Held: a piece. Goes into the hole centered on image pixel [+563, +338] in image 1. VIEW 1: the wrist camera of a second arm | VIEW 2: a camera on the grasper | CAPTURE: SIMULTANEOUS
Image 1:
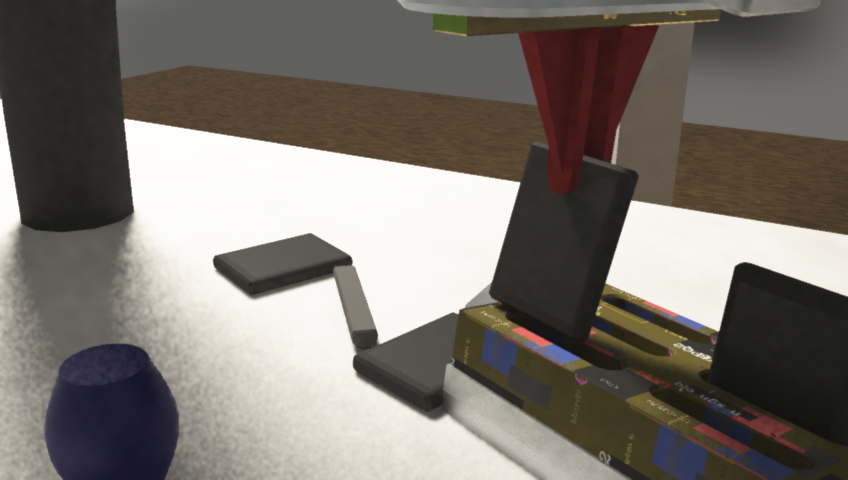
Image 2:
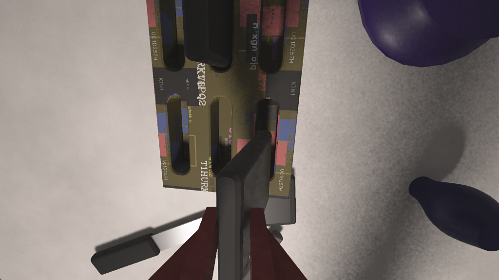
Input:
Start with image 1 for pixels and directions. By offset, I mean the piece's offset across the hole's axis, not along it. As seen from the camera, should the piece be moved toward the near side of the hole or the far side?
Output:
near
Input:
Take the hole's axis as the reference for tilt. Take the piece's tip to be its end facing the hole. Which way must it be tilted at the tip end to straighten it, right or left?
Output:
right
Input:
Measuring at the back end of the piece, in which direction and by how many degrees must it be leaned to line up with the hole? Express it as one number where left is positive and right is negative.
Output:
+6°
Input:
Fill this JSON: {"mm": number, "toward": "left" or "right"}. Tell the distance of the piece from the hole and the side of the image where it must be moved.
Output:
{"mm": 11.0, "toward": "right"}
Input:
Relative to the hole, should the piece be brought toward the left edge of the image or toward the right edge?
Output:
It should be brought toward the right edge.
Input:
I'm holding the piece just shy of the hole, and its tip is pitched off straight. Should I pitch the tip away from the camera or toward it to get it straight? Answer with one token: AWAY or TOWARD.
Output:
AWAY
